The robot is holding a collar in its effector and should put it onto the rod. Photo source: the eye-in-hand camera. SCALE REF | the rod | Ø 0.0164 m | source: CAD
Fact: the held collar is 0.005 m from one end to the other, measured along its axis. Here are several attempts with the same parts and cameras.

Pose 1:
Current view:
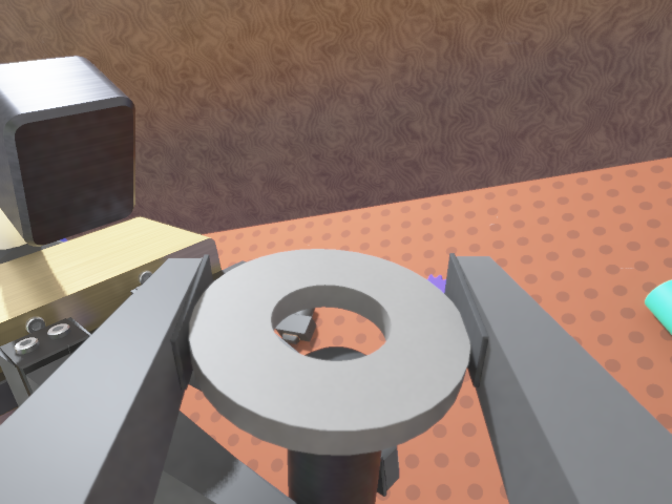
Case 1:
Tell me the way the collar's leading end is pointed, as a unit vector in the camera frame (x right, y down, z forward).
[-0.08, 0.86, 0.51]

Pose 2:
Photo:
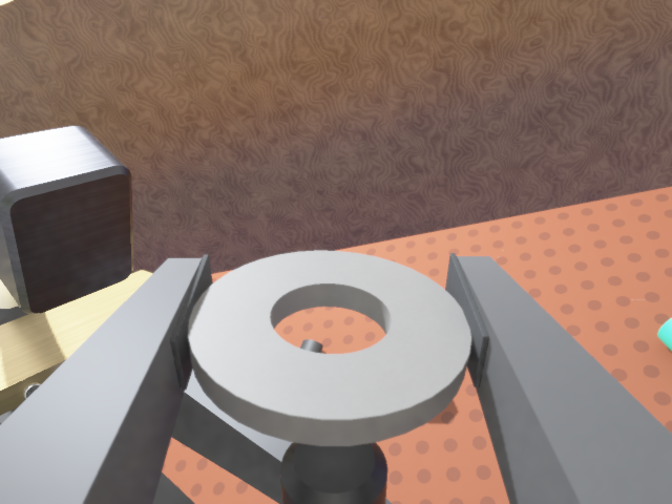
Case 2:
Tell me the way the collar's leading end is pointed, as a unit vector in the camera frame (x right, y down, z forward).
[-0.05, 0.88, 0.47]

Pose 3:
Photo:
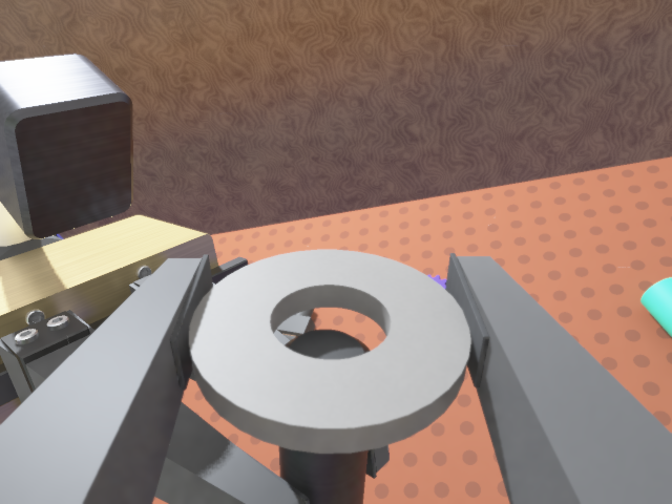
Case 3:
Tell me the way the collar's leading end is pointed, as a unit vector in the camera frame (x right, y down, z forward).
[-0.03, 0.86, 0.51]

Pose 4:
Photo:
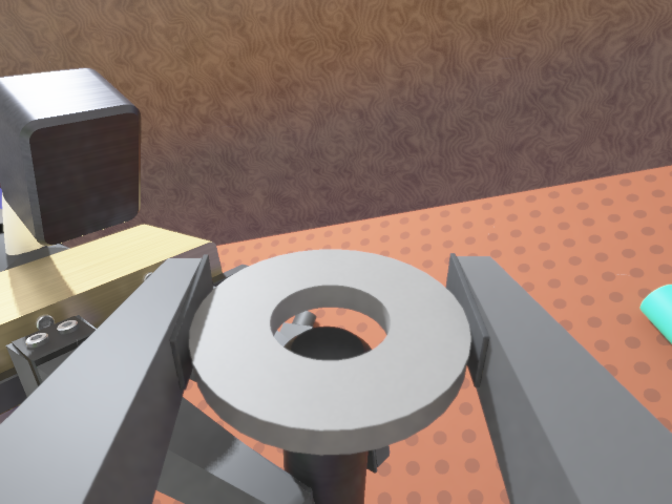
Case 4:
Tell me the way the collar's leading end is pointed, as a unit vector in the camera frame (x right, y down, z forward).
[0.00, 0.86, 0.51]

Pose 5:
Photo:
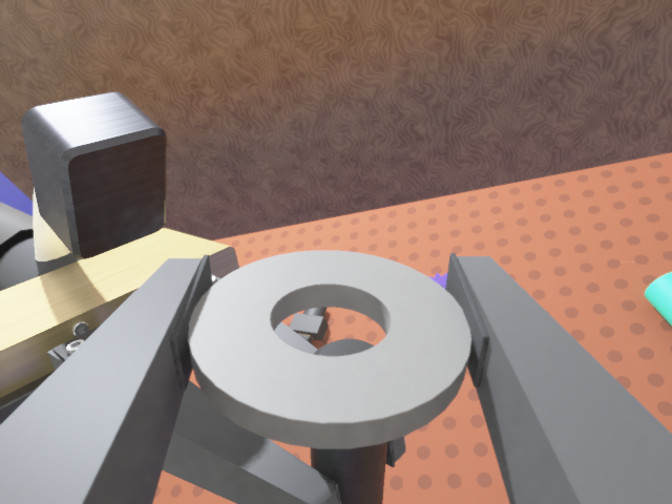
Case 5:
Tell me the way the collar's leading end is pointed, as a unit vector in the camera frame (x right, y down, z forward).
[-0.04, 0.87, 0.48]
